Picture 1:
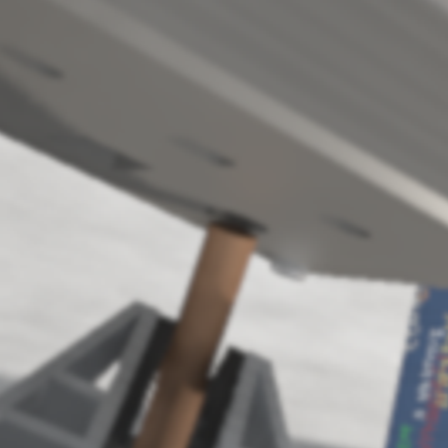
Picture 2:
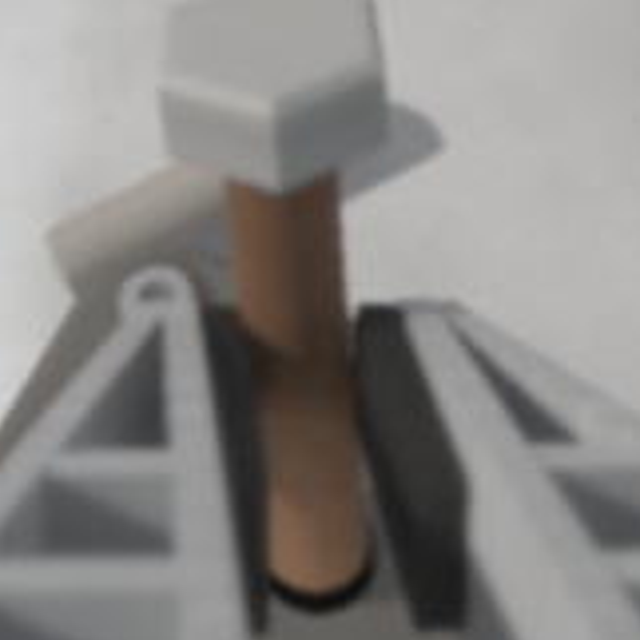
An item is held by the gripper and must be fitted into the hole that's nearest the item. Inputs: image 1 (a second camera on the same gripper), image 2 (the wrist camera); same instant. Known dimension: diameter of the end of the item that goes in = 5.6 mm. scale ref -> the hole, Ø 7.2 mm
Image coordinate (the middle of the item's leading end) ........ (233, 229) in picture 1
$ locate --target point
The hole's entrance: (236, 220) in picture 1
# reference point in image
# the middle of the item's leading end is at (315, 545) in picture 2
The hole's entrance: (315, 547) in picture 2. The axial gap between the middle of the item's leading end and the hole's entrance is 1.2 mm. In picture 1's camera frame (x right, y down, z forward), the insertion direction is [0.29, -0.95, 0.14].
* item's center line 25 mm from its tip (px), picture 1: (163, 437)
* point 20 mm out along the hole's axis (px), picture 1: (178, 396)
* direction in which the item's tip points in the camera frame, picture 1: [0.35, -0.91, -0.23]
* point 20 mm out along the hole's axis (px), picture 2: (306, 414)
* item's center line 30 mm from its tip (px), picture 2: (275, 113)
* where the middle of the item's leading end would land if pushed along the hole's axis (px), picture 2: (316, 552)
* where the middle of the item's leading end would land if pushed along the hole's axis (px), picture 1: (236, 219)

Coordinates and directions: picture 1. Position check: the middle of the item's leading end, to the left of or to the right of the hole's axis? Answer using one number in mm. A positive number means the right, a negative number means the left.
0

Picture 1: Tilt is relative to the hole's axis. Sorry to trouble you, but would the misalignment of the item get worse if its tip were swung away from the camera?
No

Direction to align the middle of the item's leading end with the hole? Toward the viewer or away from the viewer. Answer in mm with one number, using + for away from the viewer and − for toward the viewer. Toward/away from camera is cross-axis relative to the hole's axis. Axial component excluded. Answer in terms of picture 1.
0

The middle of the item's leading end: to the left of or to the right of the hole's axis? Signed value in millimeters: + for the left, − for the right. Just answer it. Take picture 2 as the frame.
0
